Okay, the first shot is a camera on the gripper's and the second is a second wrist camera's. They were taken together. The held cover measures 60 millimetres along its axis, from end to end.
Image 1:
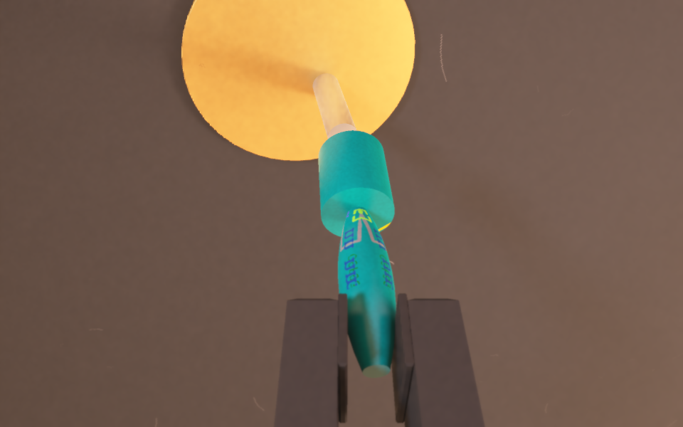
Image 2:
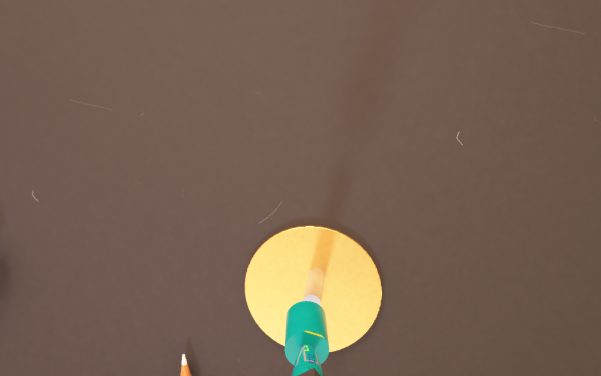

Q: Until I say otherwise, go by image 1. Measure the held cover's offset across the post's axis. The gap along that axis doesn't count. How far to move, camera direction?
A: 1.5 mm away from the camera.

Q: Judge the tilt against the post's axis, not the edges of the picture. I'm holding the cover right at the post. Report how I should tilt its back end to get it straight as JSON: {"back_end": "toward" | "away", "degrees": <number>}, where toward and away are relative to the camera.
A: {"back_end": "toward", "degrees": 2}

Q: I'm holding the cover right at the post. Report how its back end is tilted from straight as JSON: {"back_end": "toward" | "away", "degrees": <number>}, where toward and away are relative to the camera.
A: {"back_end": "away", "degrees": 2}

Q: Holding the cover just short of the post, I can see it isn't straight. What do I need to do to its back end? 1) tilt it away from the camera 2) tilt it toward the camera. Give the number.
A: 2

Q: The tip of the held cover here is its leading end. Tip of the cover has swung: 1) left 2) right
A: 2

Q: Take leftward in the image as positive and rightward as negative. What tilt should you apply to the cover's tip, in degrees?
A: 8°
